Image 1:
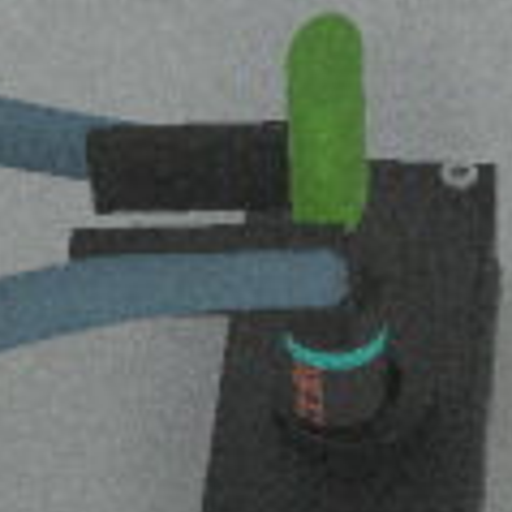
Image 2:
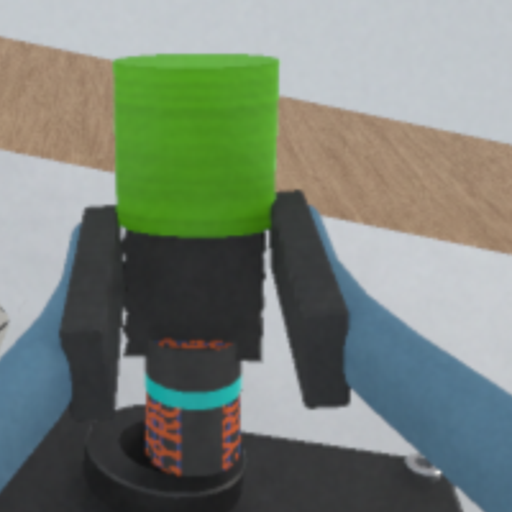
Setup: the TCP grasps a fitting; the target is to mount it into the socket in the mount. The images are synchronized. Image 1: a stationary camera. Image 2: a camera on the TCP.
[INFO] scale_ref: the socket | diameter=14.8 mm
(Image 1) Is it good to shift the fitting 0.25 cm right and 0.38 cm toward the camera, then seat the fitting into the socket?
Not yet. That move goes the wrong way. Swing the fitting's tail end 7 deg toward the camera, pivoting on its tip. Move the fitting 0.25 cm right and 0.38 cm away from the camera. Then slide it straight in.
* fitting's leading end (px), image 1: [337, 396]
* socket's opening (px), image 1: [353, 380]
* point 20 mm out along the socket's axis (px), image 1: [347, 287]
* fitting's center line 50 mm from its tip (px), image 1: [326, 122]
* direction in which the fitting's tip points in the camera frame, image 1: [-0.02, 0.71, 0.71]
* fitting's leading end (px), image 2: [192, 451]
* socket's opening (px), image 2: [166, 445]
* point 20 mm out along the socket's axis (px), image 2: [181, 331]
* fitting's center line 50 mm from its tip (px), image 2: [194, 135]
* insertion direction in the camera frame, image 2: [-0.08, 0.93, 0.37]
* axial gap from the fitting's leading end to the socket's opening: 0.10 cm
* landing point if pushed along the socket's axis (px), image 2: [191, 456]
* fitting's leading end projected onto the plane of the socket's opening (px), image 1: [338, 400]
